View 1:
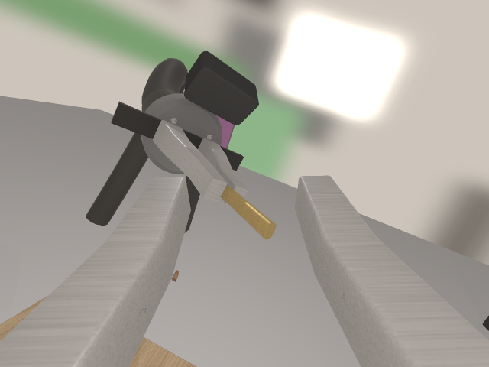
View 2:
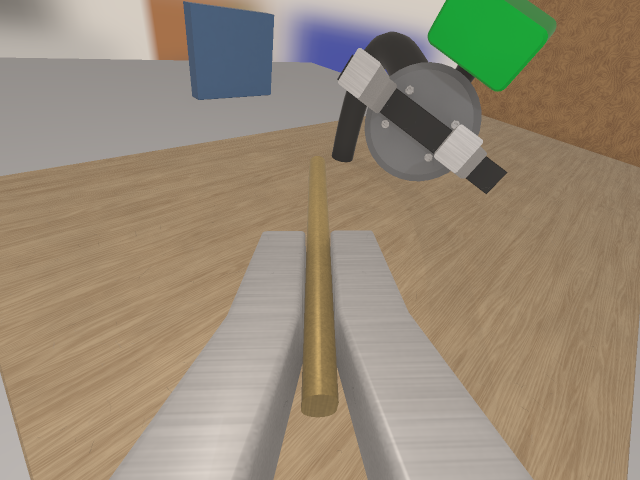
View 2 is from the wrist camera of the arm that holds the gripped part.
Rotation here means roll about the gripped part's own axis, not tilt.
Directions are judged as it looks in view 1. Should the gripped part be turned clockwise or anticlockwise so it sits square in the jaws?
clockwise

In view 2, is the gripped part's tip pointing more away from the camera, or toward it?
away

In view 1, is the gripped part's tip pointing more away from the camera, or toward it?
toward

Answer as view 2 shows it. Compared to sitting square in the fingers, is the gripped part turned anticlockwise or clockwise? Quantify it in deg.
clockwise, 5 deg

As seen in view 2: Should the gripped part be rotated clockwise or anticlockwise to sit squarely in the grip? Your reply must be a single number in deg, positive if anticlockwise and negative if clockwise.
5
